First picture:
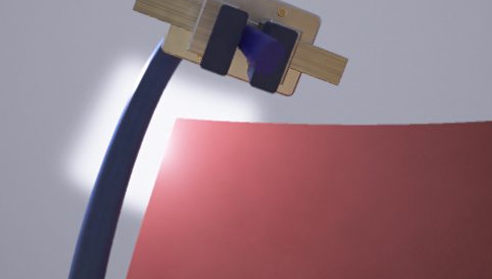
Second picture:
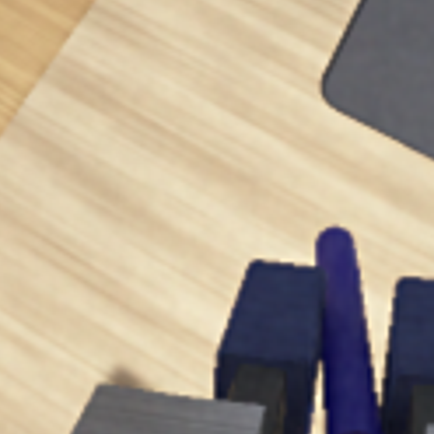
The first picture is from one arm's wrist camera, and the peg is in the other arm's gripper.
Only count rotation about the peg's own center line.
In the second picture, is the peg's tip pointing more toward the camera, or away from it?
away

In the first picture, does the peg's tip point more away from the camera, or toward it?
toward

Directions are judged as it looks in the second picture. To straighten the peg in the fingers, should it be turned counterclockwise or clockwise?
clockwise

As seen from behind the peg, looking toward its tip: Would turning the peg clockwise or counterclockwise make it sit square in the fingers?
clockwise
